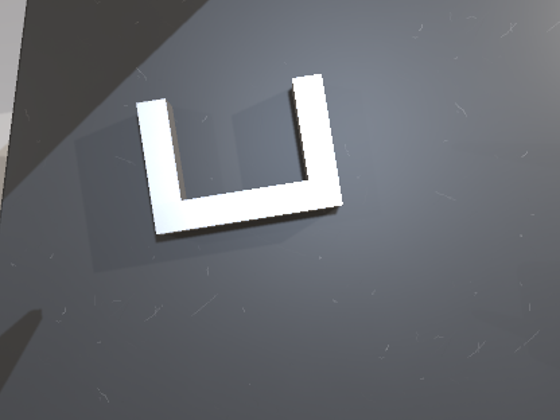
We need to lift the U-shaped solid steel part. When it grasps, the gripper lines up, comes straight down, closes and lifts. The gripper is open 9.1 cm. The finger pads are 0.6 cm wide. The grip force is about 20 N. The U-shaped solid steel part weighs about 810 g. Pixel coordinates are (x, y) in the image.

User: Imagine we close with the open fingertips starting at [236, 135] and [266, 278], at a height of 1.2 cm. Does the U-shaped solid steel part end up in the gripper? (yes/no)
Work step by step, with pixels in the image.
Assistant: Way in: clear.
The fingers overlap it by 1.2 cm from their tips.
Width at the pads: 1.7 cm
Once gripped, the pads press on it head-on.
Weight: about 810 g
Center of mass: [243, 172], 2.1 cm horizontally from the middle of where it's gripped
The pads can hold that.
Answer: yes
